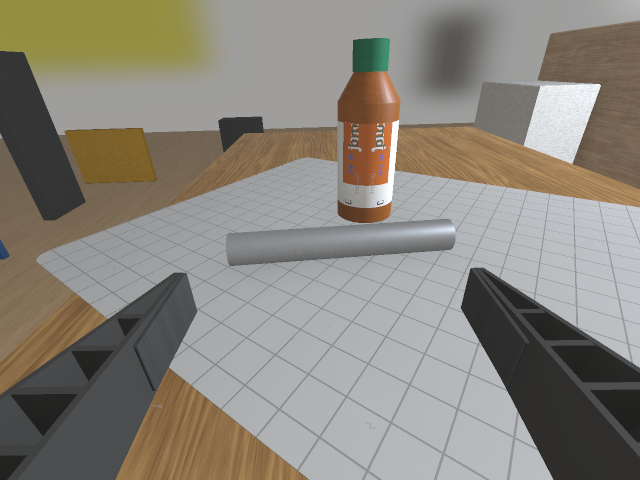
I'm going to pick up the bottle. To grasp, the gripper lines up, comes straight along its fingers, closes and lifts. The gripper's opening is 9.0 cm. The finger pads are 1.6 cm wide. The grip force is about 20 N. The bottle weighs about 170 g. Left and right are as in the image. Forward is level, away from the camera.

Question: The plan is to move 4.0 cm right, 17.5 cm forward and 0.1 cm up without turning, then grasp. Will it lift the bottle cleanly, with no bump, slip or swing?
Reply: No

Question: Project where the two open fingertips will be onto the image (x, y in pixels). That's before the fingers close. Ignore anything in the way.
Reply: (316, 156) and (427, 154)

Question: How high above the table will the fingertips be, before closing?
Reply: 6.1 cm

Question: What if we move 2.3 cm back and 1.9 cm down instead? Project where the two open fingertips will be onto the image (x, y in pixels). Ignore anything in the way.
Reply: (179, 390) and (483, 388)

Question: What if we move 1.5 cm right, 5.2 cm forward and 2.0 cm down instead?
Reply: (267, 258) and (445, 255)
